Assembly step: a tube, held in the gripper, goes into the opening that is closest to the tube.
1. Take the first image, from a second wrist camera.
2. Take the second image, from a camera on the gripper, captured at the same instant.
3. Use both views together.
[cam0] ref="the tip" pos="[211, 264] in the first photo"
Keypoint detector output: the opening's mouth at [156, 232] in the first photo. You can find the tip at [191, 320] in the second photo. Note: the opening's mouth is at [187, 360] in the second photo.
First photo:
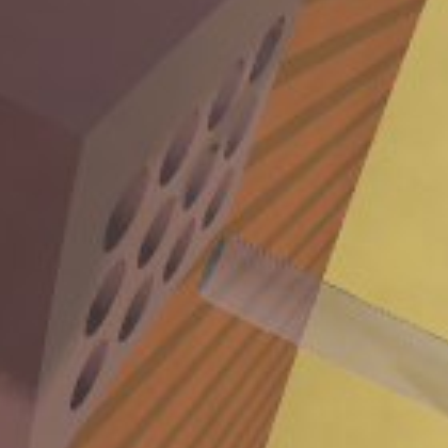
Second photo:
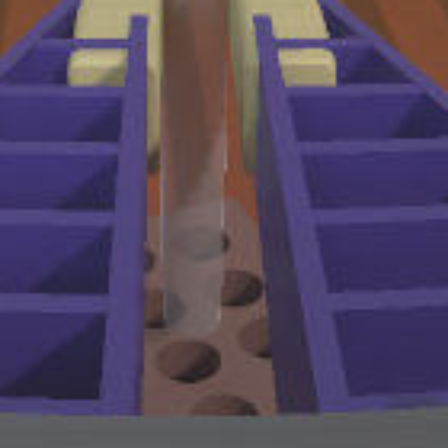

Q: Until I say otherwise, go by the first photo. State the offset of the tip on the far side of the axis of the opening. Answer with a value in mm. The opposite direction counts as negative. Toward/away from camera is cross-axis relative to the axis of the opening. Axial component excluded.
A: 0.2
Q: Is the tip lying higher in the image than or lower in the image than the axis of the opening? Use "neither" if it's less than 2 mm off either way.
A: neither
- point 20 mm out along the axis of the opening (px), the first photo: [297, 301]
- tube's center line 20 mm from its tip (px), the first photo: [353, 333]
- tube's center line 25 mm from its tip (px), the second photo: [193, 183]
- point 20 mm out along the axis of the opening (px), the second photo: [188, 258]
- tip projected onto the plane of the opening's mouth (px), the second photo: [191, 360]
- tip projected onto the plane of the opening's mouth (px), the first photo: [154, 236]
